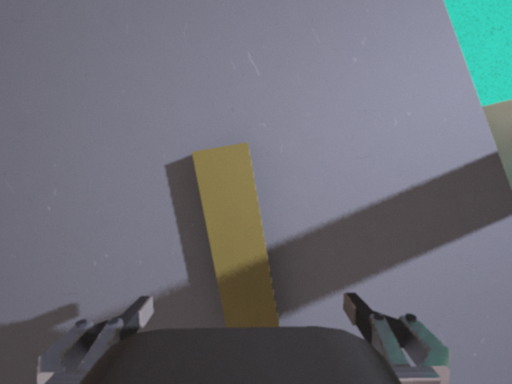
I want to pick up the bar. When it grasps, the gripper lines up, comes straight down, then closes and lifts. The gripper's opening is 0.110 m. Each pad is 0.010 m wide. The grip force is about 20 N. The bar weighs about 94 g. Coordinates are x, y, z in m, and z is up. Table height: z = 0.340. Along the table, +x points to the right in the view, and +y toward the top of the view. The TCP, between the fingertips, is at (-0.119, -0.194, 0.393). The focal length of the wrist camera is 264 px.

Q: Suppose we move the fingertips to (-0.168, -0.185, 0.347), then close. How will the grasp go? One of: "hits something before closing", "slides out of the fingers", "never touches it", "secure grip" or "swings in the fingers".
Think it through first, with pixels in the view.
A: Open fingertips: (111, 259) and (258, 257)
Their height above the table: 0.007 m
Way in: a finger hits the bar at (259, 255).
Answer: hits something before closing

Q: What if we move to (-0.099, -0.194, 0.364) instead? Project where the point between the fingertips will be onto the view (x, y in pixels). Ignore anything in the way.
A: (279, 280)

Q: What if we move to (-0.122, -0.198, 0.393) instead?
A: (243, 307)

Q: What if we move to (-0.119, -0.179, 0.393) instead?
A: (247, 276)
